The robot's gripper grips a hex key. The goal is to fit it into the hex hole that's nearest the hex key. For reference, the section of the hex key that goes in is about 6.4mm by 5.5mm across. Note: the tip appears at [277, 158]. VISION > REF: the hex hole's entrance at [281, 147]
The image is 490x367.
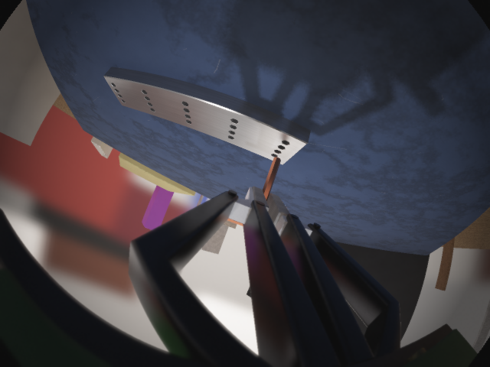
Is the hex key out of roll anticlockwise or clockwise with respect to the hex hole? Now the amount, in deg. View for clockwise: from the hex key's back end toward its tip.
Hard to tell from this view: somewhere between 45° clockwise and 14° anticlockwise. I'd look again from closer, or from another side.

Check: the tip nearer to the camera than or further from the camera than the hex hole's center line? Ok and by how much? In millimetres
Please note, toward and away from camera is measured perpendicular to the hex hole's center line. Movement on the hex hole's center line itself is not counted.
Further, 2.1 mm
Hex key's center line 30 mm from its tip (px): [265, 192]
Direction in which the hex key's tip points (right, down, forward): [0.35, -0.91, 0.22]
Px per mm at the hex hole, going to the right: 1.2
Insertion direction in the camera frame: [0.34, -0.90, 0.26]
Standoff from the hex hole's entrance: 9.8 mm
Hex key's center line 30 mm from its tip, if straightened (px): [266, 192]
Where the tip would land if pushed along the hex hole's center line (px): [280, 148]
